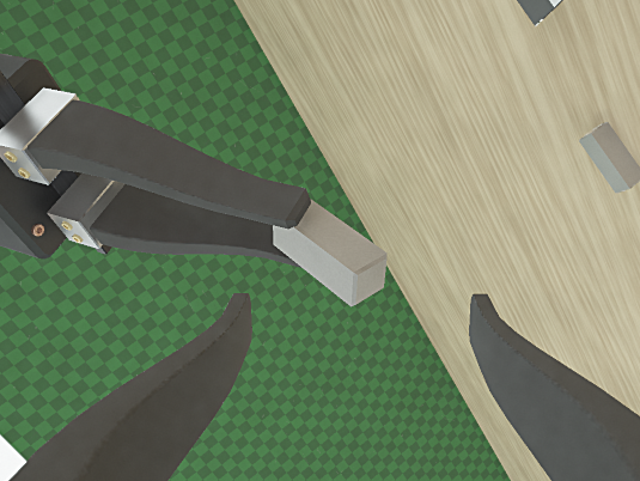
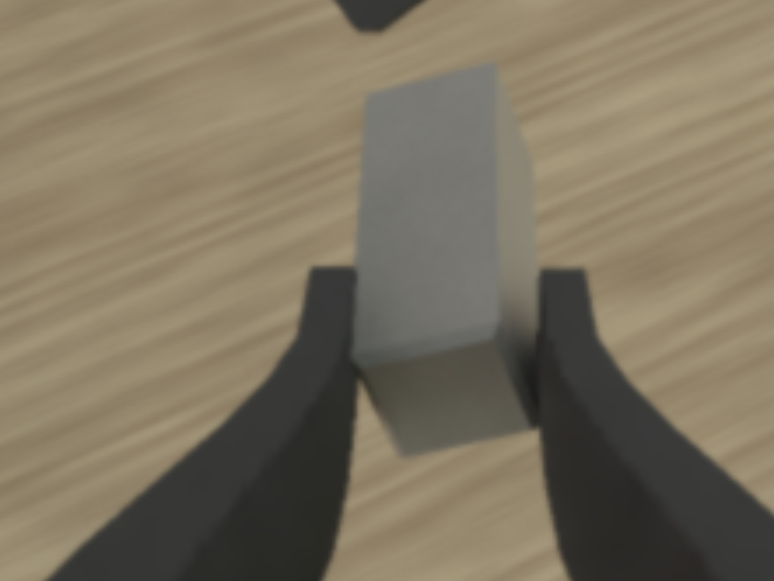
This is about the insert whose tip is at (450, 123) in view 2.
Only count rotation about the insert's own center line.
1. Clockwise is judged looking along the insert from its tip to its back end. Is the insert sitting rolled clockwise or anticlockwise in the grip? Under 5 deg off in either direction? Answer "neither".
Clockwise
